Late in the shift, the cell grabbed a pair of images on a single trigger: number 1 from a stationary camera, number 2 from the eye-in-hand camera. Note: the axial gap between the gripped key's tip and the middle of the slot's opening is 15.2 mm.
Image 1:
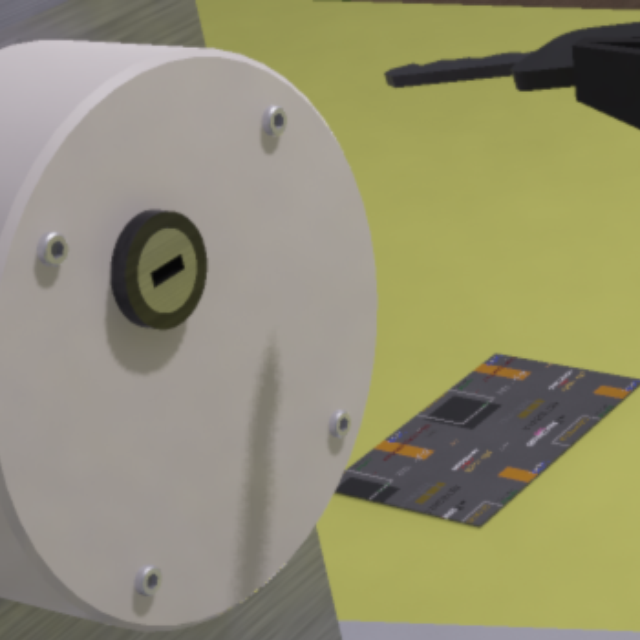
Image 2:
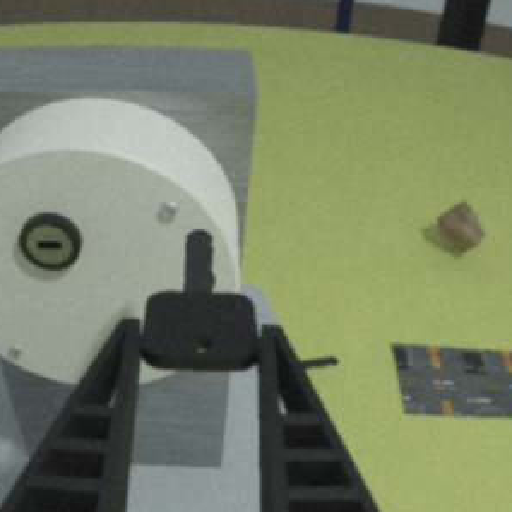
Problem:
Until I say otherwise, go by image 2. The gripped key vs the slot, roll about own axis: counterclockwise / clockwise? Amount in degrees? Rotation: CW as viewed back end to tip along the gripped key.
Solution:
0°
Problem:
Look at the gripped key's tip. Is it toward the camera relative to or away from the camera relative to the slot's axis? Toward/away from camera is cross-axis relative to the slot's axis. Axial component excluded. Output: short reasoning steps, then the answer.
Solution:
Image 2: tip at (199, 232), slot at (49, 245)
Image 1: tip at (389, 77), slot at (167, 270)
Let g be the gap along the axis, d the offset away from image 2's camera, and s the offset to the right in image 2
s ≈ 35.3 mm
In image 2 it looks -14.2 mm out along the axis: 0.62 g + 0.77 d - 0.13 s = -14.2
In image 1 it looks -33.7 mm across the axis (down is positive): 0.96 d - 0.28 s = -33.7
Solving: g = 15.3 mm, d = -24.8 mm
Answer: Toward
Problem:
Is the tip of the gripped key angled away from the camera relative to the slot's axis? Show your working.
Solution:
If it were straight, the gripped key would be seen about 35° from end-on
It's seen about 27° from end-on
Its back end leans 35 - 27 = 8° toward the camera, so its tip points away from the camera
Answer: Yes
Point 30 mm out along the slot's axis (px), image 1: (334, 292)
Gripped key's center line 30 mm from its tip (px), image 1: (555, 59)
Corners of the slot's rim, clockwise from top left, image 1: (149, 272), (180, 253), (184, 268), (153, 288)
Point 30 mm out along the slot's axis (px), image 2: (22, 322)
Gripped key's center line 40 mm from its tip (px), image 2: (200, 339)
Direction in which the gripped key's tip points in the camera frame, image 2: [-0.05, -0.56, 0.82]
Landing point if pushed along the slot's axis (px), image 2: (201, 197)
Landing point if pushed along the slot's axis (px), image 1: (309, 71)
